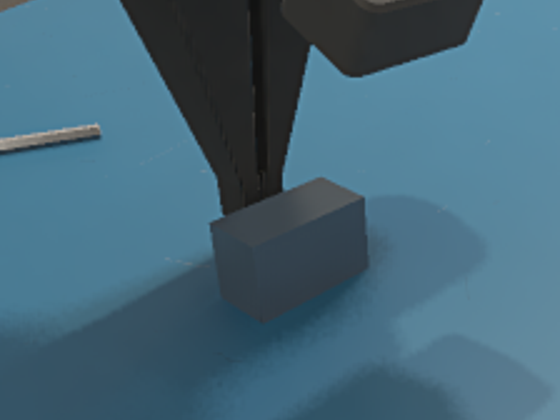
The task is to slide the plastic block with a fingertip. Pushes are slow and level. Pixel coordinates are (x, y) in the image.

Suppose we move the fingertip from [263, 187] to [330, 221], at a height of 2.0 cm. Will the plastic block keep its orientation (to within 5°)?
No

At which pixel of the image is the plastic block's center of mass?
[293, 246]

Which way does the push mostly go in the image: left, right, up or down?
right
